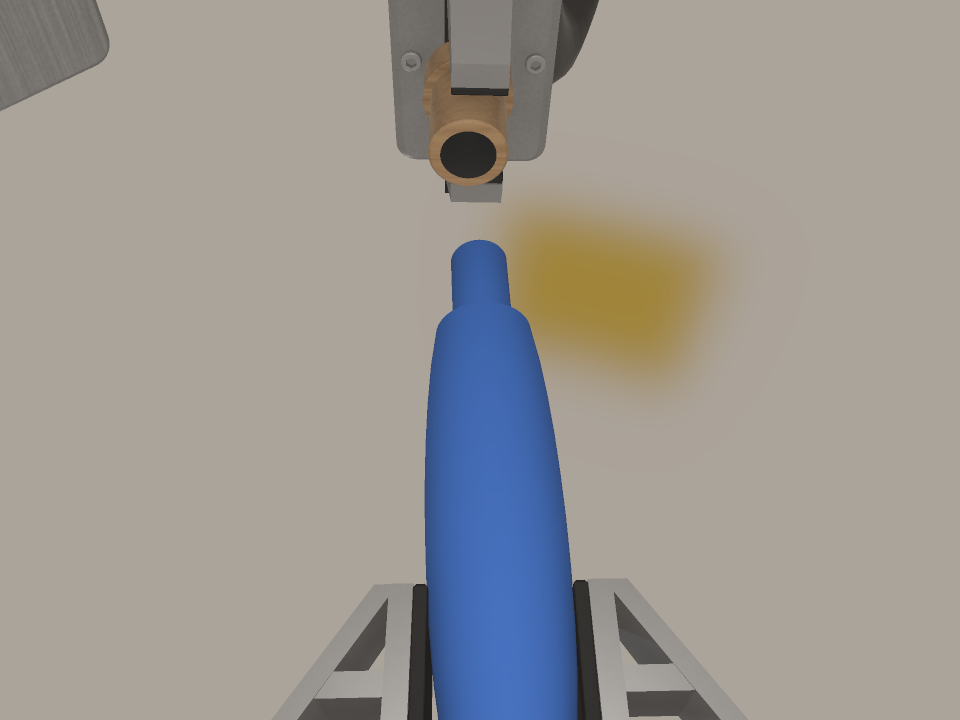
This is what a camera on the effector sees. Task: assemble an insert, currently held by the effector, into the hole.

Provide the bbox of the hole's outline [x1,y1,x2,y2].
[440, 131, 496, 178]
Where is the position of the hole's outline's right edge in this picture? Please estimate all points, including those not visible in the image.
(496, 155)
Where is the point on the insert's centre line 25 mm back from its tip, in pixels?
(486, 384)
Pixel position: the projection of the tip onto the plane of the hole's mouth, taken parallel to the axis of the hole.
(477, 167)
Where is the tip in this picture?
(478, 259)
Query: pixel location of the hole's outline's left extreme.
(440, 155)
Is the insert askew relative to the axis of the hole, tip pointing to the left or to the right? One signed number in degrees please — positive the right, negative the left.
-1.9
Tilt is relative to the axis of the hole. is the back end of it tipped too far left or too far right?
right
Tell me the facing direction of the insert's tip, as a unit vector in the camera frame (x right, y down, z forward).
[-0.05, -0.77, 0.63]
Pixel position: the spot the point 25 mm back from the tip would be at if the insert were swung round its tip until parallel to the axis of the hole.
(480, 385)
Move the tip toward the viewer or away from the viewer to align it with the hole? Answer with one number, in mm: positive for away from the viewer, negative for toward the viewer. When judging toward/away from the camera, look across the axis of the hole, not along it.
-2.6
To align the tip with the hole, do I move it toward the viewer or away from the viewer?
Toward
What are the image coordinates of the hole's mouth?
(468, 155)
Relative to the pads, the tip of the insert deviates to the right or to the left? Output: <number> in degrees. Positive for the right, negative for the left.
-1.9
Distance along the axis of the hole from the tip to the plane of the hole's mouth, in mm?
23.2 mm
